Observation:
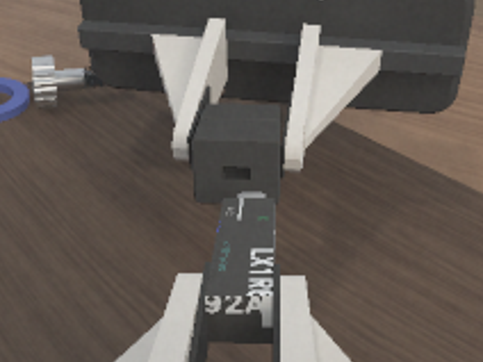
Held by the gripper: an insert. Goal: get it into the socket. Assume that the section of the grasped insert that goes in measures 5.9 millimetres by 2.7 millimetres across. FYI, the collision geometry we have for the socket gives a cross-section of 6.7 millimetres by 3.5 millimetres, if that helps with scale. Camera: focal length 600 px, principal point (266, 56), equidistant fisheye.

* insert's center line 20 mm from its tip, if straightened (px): (246, 247)
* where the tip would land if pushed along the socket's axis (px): (254, 174)
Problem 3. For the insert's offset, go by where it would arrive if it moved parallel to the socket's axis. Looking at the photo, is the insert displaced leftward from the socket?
No
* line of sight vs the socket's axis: 28°
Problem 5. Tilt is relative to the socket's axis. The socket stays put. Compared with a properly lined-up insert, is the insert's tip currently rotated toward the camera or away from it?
The tip is rotated 4° away from the camera.
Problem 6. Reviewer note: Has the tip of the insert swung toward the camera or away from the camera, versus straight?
The tip has swung 4° away from the camera.
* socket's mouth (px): (236, 173)
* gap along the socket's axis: 10.4 mm
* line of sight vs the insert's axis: 25°
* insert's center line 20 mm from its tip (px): (247, 240)
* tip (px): (251, 196)
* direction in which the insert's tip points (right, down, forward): [0.02, -0.21, 0.98]
